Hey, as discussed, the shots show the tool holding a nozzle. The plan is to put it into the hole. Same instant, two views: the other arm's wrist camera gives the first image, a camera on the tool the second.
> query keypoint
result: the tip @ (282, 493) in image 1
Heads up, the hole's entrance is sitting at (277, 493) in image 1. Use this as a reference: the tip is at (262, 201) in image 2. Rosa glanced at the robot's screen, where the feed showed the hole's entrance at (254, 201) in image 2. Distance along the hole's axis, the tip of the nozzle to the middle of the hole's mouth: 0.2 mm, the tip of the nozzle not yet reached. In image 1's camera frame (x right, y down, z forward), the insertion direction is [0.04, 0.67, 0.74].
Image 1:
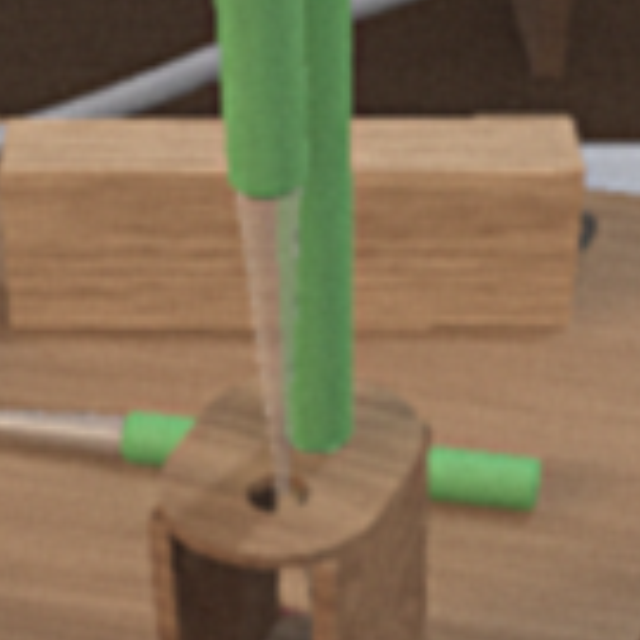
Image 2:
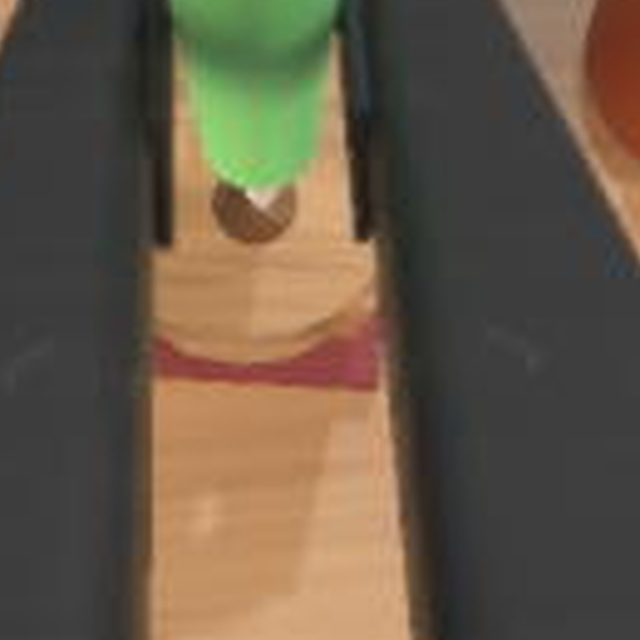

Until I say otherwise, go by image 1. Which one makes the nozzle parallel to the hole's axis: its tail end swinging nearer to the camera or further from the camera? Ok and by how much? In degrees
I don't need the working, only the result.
0°
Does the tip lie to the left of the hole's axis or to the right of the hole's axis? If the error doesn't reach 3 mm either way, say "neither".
neither
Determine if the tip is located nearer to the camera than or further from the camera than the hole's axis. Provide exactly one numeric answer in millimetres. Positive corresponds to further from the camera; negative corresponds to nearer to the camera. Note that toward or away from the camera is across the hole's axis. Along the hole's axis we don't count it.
-0.3
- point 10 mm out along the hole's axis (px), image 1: (275, 426)
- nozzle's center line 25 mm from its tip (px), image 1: (274, 319)
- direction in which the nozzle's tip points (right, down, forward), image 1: [0.05, 0.67, 0.74]
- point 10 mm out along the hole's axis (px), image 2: (255, 187)
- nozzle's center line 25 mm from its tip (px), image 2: (260, 164)
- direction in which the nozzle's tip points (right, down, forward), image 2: [0.04, 0.28, 0.96]
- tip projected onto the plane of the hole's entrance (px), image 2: (262, 201)
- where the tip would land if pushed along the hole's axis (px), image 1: (282, 494)
